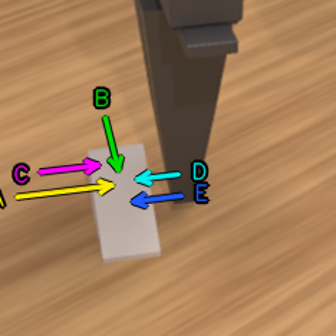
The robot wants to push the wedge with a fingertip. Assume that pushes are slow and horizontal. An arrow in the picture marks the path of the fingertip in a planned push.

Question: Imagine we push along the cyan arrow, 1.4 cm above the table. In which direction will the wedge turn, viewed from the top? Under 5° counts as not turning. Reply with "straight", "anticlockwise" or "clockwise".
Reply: anticlockwise
